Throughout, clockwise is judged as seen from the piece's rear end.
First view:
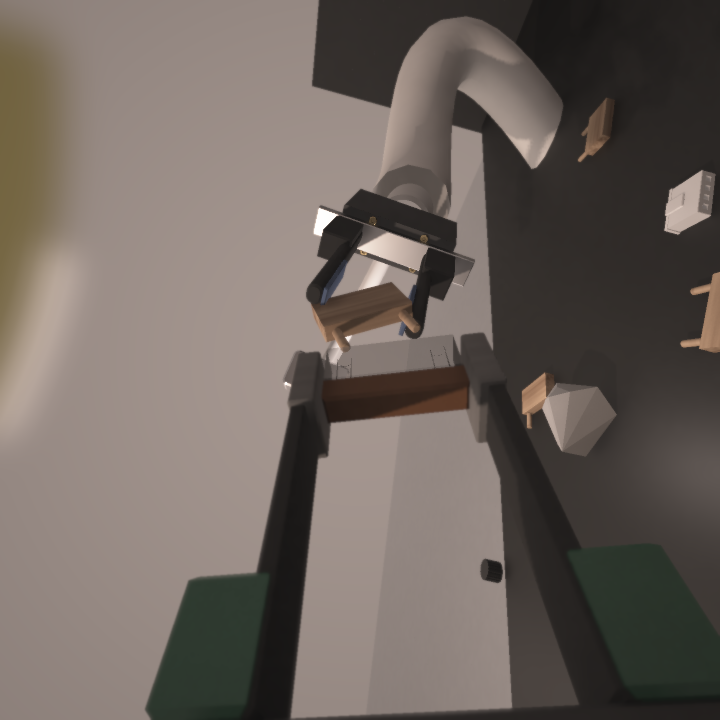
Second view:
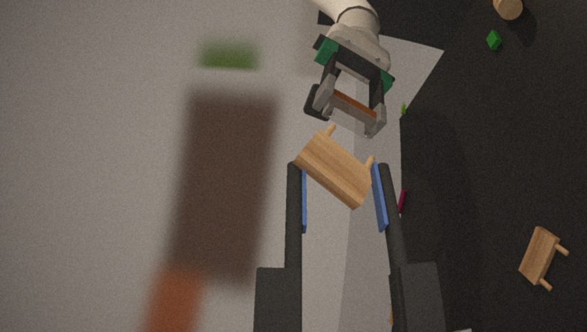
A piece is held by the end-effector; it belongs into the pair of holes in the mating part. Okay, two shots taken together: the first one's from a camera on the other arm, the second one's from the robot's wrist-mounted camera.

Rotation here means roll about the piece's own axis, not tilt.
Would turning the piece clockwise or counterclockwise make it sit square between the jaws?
Counterclockwise

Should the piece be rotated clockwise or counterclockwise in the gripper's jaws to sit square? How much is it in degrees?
Counterclockwise, 26°
